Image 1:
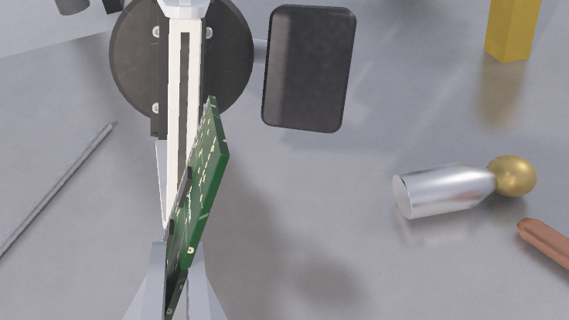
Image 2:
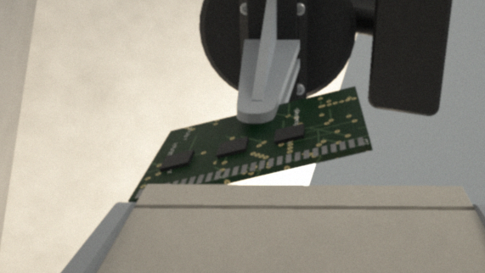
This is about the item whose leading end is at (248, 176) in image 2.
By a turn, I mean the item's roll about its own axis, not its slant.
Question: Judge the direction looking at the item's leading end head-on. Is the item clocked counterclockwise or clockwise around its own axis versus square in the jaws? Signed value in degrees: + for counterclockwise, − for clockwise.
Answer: 15

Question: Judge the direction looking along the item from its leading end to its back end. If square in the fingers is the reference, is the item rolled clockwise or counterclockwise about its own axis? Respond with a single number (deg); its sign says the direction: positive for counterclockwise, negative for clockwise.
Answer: 15

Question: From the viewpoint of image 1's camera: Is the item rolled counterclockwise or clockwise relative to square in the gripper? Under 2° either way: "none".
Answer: clockwise
